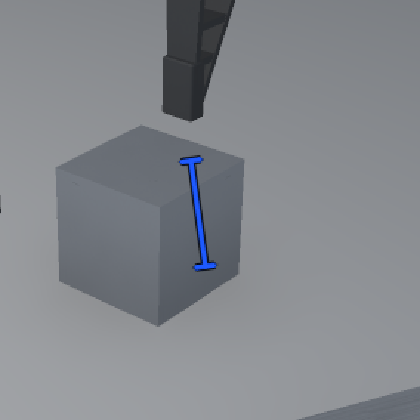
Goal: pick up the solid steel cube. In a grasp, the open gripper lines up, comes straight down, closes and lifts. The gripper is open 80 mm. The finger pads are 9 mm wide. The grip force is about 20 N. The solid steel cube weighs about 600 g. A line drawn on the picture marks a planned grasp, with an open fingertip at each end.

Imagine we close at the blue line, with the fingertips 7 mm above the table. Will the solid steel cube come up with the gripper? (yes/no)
no
